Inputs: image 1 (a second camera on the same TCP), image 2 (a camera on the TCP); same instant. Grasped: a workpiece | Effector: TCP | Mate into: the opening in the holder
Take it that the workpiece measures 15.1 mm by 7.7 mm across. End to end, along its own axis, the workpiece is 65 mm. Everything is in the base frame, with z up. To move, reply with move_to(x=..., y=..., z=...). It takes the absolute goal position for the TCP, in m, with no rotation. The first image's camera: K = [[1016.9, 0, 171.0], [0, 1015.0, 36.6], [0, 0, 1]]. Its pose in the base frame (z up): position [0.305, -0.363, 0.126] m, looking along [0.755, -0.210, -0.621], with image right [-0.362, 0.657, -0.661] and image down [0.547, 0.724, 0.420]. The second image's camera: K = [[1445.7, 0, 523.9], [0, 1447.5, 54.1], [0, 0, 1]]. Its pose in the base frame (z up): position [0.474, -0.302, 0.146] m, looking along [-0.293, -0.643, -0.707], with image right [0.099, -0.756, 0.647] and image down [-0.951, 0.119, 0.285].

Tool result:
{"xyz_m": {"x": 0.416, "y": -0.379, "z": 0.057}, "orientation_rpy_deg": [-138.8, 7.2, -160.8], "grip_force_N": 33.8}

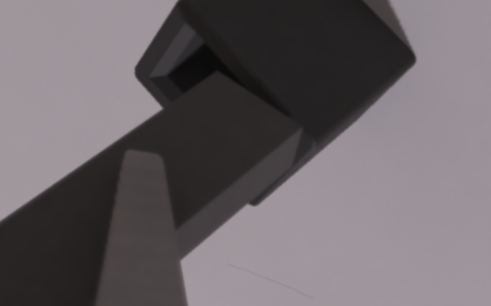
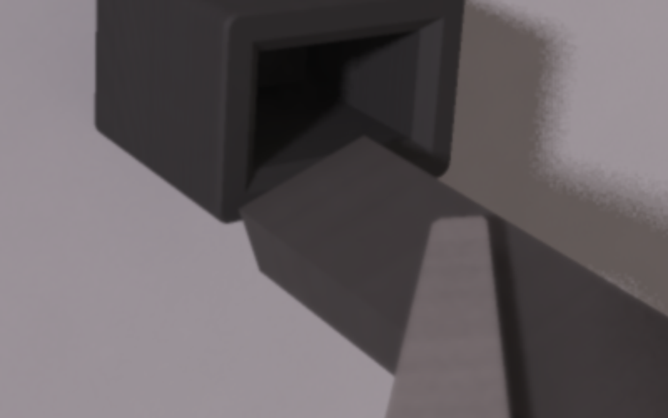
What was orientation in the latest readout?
[-138.8, 7.2, -160.8]
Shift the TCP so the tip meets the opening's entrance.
move_to(x=0.425, y=-0.385, z=0.055)
